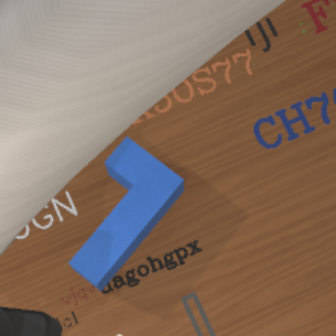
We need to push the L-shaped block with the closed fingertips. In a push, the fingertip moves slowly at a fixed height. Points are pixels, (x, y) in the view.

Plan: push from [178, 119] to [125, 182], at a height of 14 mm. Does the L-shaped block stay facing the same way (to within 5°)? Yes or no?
No
